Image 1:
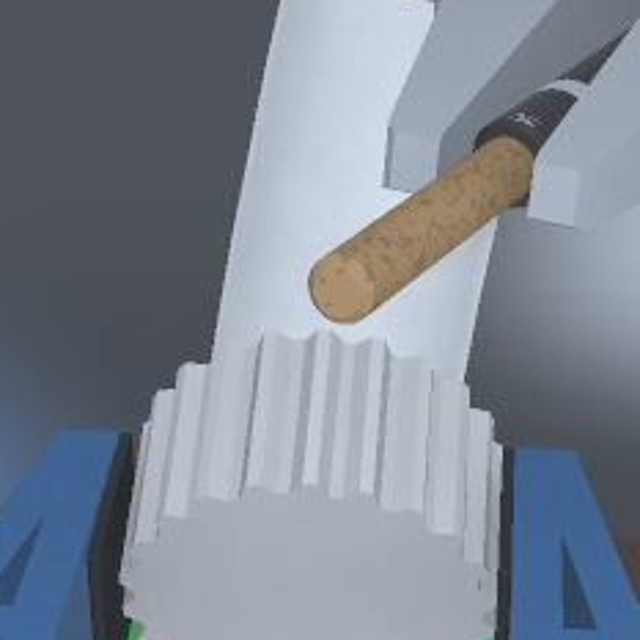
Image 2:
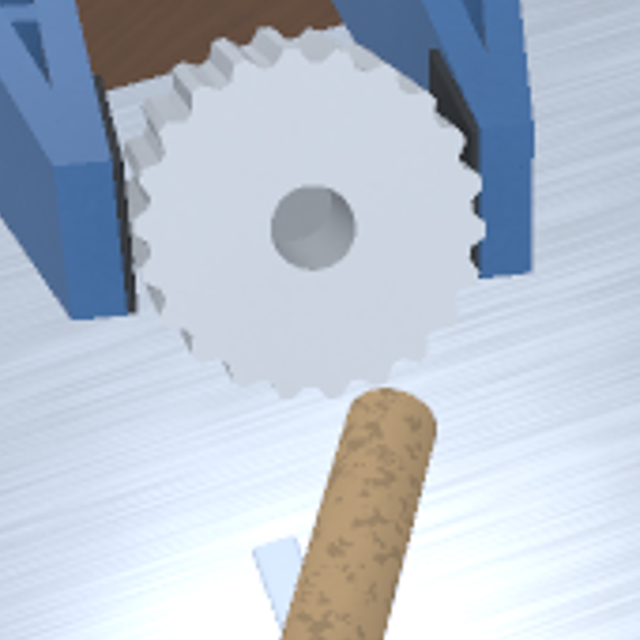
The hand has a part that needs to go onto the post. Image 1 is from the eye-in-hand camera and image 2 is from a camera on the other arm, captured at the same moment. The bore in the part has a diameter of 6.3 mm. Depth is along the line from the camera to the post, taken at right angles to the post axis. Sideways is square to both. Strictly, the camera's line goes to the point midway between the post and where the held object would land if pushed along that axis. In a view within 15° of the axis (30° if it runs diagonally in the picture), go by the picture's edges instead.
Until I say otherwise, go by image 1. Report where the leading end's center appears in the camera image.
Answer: x=323, y=455
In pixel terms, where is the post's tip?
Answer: x=336, y=292
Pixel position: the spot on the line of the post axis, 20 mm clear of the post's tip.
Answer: x=220, y=378
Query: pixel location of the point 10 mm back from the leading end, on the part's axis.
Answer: x=312, y=564
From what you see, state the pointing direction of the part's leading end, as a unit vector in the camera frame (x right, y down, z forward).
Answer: [0.04, -0.79, 0.61]
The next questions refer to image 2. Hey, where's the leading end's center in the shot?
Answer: x=313, y=228
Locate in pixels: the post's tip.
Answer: x=394, y=416
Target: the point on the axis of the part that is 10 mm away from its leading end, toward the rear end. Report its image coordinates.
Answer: x=293, y=204
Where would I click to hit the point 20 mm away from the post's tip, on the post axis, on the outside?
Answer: x=442, y=240
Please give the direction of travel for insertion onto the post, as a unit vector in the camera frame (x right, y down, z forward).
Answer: [-0.10, 0.69, -0.71]
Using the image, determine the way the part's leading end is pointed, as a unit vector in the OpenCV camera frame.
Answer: [0.28, 0.34, -0.90]
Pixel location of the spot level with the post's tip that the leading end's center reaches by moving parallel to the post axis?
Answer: x=244, y=429
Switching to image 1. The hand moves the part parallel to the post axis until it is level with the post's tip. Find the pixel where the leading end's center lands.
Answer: x=450, y=346
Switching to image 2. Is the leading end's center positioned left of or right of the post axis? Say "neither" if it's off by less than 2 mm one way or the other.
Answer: left
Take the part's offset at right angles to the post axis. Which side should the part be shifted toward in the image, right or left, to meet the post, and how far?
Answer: Right, 9.1 mm
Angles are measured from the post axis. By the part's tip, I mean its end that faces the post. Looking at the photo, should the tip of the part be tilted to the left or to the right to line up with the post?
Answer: To the left.
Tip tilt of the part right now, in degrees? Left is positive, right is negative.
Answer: -13°
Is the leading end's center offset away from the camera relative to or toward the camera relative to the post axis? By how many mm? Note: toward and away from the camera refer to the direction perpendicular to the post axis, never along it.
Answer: away, 5.2 mm
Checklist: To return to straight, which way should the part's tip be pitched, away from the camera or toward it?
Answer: The tip should be pitched 30° away from the camera.
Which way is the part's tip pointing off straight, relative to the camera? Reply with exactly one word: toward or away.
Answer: toward
